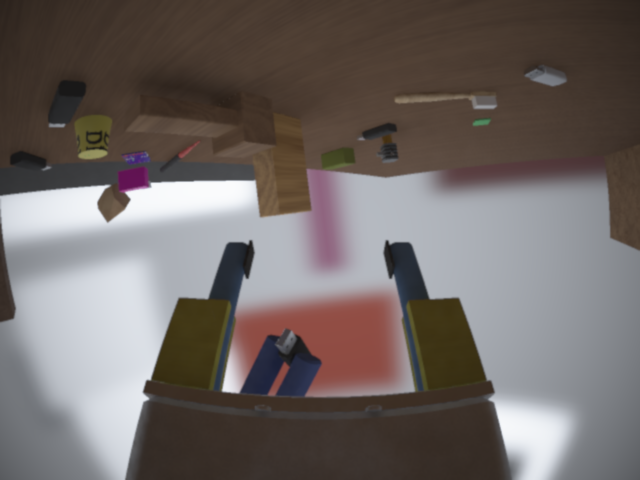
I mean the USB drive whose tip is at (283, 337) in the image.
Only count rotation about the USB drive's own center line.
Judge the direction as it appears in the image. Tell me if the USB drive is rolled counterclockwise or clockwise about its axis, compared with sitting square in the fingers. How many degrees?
counterclockwise, 9°
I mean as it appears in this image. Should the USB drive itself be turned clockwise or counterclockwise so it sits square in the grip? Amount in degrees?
clockwise, 9°
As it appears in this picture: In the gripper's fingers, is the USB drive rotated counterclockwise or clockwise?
counterclockwise
